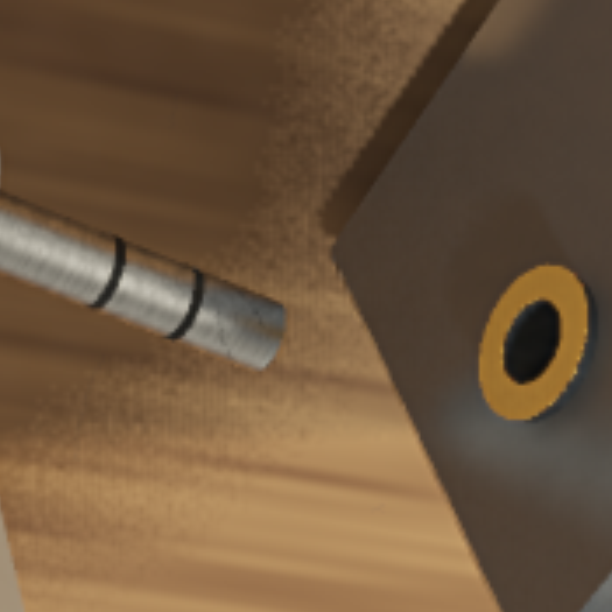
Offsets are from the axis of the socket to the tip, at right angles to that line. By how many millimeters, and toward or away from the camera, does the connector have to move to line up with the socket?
22.3 mm toward the camera.
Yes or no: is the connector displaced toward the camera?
No
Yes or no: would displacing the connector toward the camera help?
Yes
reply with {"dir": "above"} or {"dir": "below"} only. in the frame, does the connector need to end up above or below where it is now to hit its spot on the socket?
{"dir": "above"}
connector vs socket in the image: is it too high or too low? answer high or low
low
